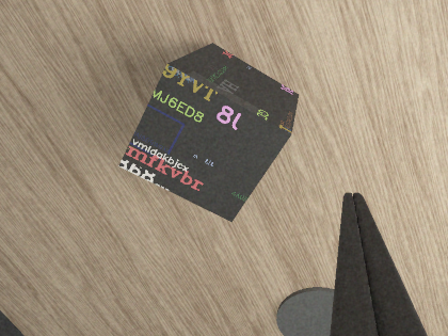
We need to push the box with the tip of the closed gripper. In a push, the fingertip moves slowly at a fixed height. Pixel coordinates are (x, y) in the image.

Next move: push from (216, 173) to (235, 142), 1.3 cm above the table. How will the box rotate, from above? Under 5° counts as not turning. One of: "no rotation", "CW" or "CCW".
CCW
